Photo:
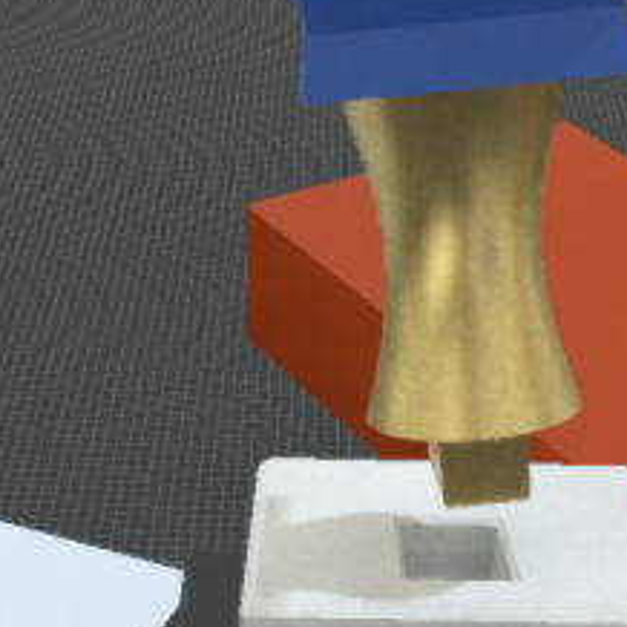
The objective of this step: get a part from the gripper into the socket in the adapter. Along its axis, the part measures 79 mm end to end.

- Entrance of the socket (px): (454, 547)
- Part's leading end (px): (478, 484)
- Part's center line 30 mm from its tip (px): (455, 154)
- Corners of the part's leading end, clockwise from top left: (432, 469), (508, 461), (528, 500), (445, 509)
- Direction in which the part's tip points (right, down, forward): [0.09, 0.92, 0.37]
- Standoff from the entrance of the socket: 7 mm
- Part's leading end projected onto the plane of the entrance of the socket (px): (474, 549)

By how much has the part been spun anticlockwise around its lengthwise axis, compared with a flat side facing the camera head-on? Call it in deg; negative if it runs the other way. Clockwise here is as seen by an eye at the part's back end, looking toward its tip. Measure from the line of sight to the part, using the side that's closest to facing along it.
+6

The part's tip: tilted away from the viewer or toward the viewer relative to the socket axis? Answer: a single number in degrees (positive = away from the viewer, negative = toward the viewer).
-1

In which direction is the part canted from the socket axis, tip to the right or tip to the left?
Right

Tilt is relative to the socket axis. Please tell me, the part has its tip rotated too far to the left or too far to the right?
Too far to the right.

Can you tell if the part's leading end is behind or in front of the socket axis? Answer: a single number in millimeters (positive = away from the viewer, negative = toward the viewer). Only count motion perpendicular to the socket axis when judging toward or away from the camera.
0
